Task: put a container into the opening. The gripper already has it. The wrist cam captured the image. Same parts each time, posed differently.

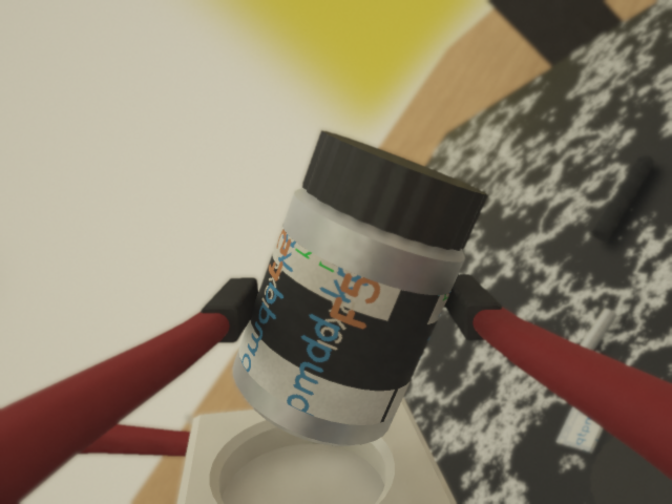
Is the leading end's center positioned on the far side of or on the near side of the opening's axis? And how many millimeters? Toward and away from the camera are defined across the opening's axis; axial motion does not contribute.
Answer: Near side, 0.3 mm
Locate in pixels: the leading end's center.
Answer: [310, 396]

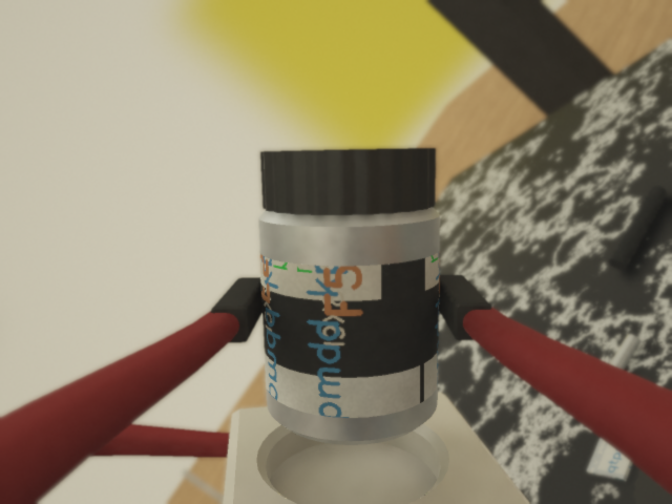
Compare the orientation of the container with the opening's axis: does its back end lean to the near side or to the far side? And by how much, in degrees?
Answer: 0 degrees
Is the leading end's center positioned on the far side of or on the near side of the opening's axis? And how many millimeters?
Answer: 0.0 mm
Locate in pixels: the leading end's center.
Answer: [351, 405]

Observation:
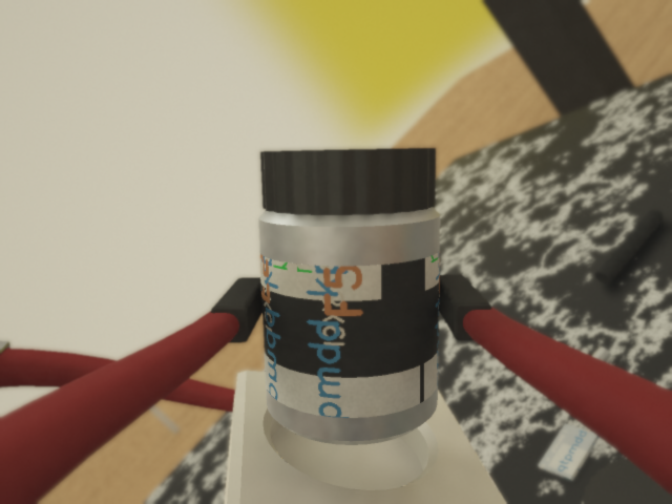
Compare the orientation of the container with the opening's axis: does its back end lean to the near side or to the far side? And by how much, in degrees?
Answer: Far side, 3 degrees
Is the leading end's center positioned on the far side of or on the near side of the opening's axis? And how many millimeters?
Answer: Near side, 9.8 mm
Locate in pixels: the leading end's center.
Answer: [351, 405]

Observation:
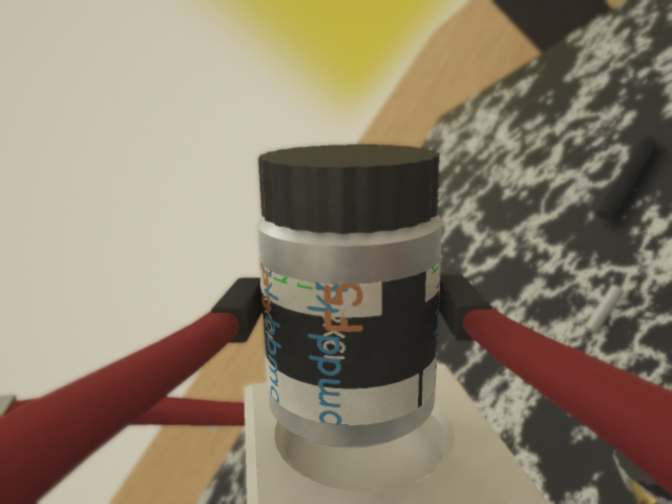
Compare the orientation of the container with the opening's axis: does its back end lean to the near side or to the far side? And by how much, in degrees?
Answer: 0 degrees
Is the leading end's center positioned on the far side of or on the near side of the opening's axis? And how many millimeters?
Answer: Near side, 4.6 mm
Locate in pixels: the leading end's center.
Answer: [351, 400]

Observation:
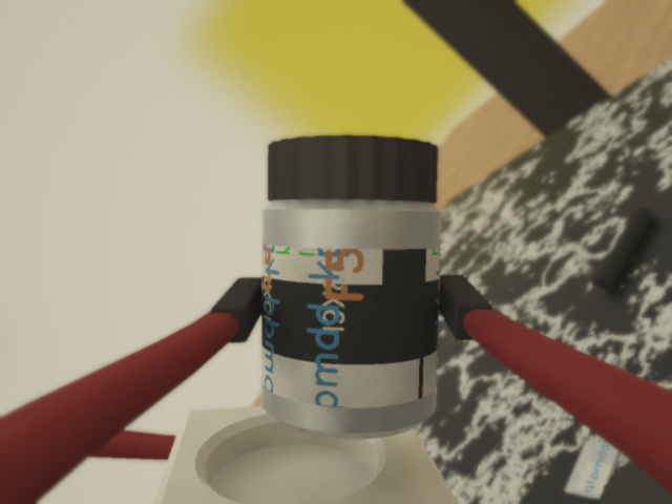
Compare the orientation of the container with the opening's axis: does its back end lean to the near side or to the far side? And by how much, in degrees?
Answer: Far side, 4 degrees
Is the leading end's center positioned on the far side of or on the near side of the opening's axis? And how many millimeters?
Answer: Near side, 5.2 mm
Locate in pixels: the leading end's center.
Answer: [348, 407]

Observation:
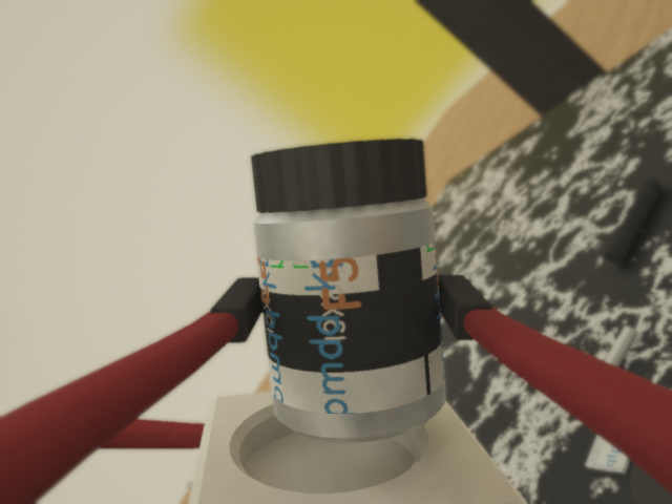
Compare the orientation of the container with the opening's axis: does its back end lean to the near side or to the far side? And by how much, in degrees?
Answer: Far side, 2 degrees
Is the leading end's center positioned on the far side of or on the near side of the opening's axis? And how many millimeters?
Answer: Far side, 1.4 mm
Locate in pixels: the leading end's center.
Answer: [359, 406]

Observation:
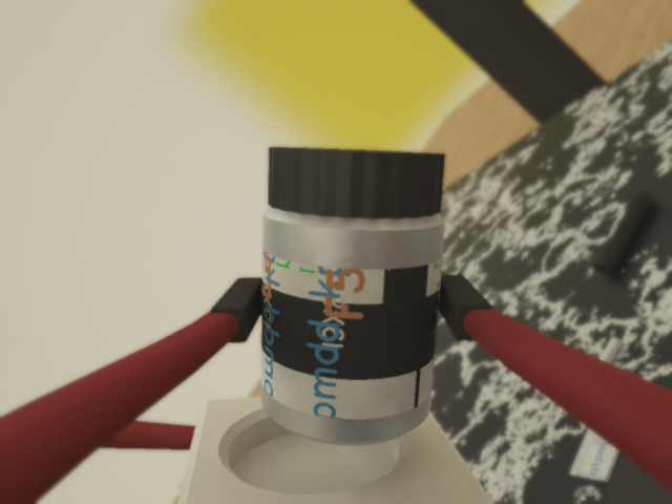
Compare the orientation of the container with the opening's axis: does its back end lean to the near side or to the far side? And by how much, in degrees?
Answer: Near side, 3 degrees
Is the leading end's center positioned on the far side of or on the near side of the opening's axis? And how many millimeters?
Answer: Near side, 2.3 mm
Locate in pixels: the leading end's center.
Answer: [345, 404]

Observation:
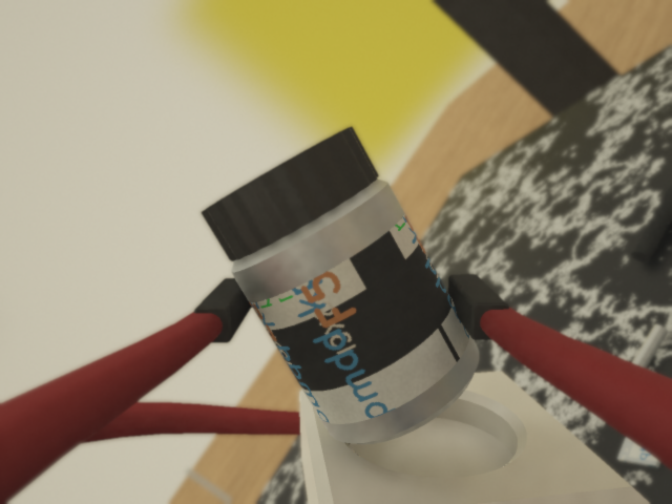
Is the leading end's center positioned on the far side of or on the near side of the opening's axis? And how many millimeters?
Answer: Near side, 5.5 mm
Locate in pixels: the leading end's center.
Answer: [404, 391]
